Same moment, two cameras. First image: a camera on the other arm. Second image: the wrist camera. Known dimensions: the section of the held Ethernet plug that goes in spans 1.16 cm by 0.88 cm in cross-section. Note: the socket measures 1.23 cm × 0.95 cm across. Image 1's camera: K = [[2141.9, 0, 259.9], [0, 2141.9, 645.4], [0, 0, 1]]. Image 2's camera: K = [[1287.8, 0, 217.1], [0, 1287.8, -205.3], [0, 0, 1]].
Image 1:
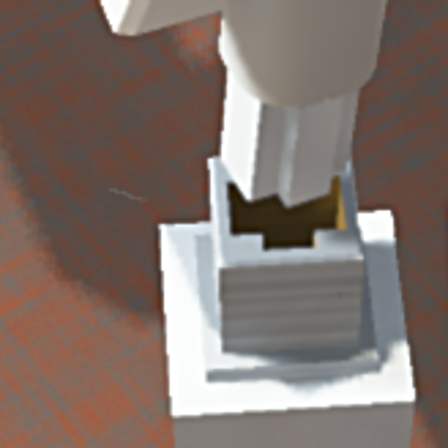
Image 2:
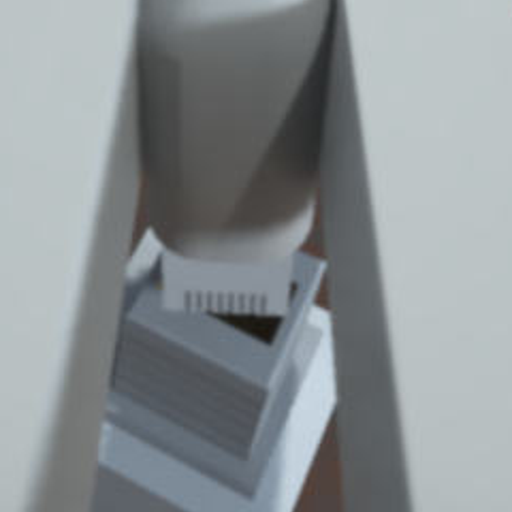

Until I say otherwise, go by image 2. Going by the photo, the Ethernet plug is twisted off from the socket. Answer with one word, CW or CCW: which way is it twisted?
CCW
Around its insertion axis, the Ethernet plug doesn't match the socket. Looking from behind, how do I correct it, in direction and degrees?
Clockwise by 23°
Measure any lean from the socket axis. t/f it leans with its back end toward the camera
true
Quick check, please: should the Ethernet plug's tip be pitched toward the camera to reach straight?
Yes
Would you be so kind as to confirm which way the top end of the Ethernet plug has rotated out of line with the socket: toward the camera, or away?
Toward
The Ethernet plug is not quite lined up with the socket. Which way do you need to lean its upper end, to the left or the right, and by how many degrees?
To the right, 6°
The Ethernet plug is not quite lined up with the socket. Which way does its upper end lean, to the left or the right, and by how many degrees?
To the left, 6°
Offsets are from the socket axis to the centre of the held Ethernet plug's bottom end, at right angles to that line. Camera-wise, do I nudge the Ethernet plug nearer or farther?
farther
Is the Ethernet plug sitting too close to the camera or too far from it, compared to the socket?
Too close
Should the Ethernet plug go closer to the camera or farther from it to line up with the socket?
Farther
